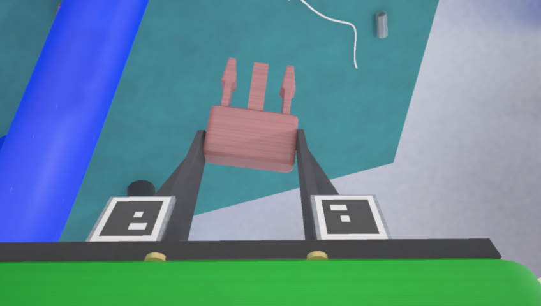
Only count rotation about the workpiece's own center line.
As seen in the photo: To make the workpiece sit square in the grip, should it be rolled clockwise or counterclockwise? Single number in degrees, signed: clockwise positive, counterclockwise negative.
-5.2
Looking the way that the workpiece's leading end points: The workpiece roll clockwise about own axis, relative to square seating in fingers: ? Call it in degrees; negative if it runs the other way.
5.2
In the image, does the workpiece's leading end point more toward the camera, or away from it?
away
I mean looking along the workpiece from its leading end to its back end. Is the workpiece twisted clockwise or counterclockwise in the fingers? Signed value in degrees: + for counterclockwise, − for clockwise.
5.2
